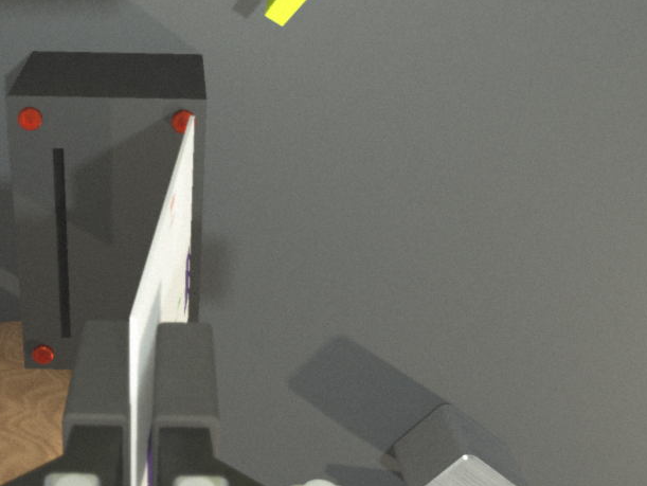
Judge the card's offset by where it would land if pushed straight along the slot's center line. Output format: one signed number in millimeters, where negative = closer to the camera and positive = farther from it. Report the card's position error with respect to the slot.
-18.1

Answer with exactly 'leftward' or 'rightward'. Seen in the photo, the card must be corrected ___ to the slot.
leftward

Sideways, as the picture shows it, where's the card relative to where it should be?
Too far right

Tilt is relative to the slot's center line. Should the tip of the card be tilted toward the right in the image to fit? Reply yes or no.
no

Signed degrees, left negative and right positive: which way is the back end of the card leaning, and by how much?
-6°

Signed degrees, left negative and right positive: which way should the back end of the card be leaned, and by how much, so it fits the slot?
+6°
